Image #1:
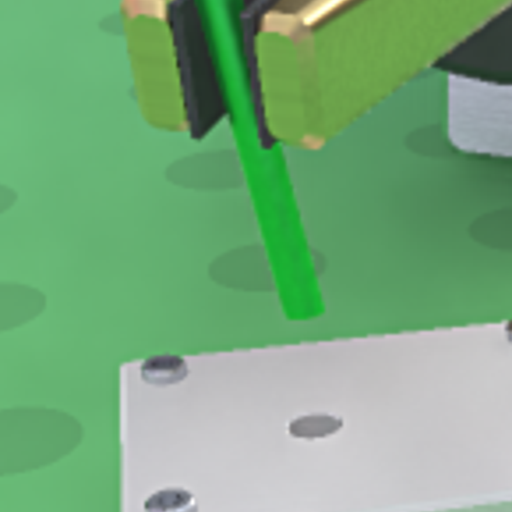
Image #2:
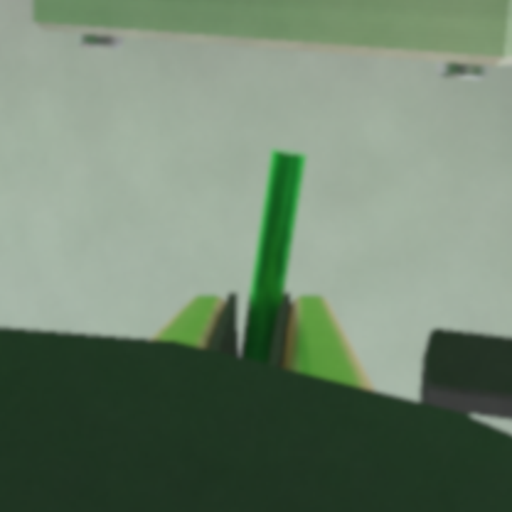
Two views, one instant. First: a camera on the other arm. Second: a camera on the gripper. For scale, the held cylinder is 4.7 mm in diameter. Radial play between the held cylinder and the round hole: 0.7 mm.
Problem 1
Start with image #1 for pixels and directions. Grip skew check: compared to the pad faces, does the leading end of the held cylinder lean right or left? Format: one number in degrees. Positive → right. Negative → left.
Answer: 9
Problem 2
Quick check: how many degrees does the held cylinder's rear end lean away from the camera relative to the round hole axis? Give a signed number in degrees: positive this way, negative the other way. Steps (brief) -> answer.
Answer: If it were straight, the held cylinder would be seen about 65° from end-on
It's seen about 70° from end-on
Its rear end leans 70 - 65 = 5° away from the camera, so its leading end points towards the camera
So: 5
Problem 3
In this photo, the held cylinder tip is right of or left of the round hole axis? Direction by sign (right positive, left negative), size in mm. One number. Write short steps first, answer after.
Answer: Leading end at [304, 312], round hole at [314, 424]
Gap along the axis ≈ 14.2 mm
Pushed straight in, it lands at [325, 422]
Its miss has a component of 11.5 px right
Scale that way ≈ 8.65 px/mm
Offset = 11.5 / 8.65 = 1.3 mm
So: 1.3
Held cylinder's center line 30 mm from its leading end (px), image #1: [229, 38]
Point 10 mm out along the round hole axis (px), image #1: [299, 347]
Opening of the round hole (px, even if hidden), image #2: [285, 41]
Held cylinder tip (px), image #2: [289, 151]
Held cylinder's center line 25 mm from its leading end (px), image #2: [260, 333]
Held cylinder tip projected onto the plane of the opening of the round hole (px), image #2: [294, 42]
